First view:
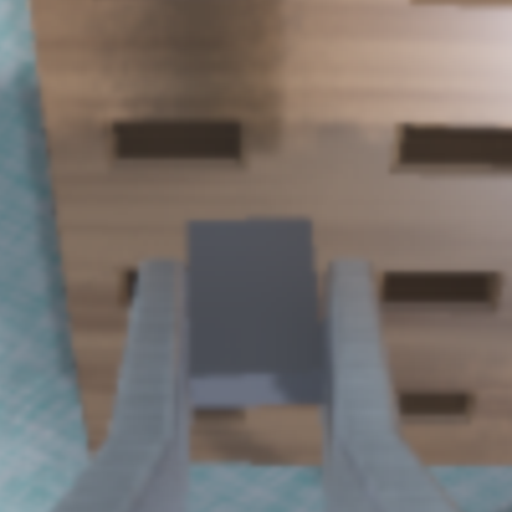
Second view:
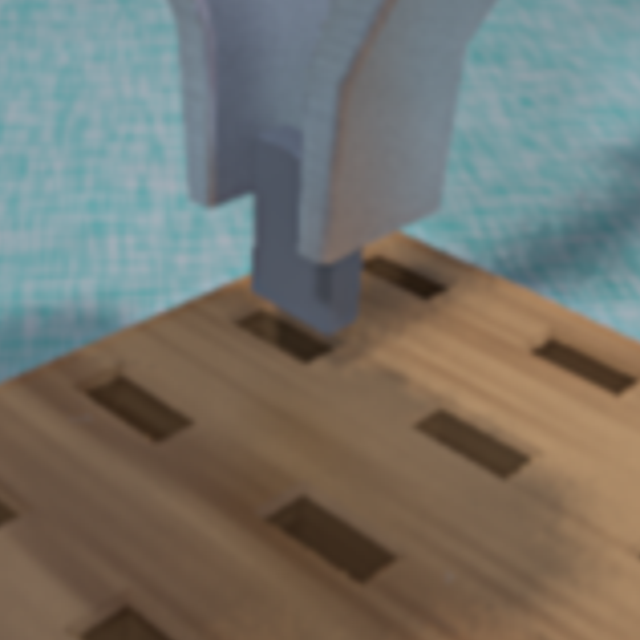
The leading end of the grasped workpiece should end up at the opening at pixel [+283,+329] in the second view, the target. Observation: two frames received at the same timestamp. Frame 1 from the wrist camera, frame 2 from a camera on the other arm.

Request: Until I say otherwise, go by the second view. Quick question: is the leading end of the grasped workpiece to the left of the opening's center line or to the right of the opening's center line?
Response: right
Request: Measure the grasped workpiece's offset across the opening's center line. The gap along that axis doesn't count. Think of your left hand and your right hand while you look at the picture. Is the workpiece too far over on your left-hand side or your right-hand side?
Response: It's too far over on the right-hand side.
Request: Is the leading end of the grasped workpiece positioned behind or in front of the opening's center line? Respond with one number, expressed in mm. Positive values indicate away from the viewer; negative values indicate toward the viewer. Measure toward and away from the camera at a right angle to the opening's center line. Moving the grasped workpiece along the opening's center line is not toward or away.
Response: -10.4
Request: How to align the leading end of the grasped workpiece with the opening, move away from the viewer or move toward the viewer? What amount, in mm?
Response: away, 10.4 mm
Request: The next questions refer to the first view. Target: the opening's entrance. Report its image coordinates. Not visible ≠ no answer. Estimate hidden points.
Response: (176, 146)
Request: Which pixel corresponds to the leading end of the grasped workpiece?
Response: (248, 234)
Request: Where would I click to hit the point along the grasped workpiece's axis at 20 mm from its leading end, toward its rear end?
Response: (256, 358)
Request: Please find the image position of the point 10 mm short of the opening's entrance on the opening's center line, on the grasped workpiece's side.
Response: (173, 199)
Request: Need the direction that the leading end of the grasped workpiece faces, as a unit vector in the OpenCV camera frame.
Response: [-0.05, -0.78, 0.62]
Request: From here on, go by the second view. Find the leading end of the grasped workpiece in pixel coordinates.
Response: (303, 305)
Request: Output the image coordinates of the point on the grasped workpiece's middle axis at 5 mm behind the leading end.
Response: (305, 275)
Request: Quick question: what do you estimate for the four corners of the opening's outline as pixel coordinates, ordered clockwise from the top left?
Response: (230, 317), (262, 302), (336, 342), (304, 359)
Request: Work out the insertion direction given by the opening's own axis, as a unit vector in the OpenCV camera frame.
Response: [-0.07, 0.88, 0.47]
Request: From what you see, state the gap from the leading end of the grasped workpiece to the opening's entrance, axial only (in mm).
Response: 10.6 mm
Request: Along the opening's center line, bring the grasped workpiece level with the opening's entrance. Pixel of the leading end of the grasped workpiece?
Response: (301, 368)
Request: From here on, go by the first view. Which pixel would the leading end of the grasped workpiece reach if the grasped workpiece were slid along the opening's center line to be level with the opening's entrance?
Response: (249, 177)
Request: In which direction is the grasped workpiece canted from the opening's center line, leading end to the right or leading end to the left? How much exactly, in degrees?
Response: left, 3°
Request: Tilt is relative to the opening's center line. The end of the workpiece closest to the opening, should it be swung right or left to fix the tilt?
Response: It should be swung right.
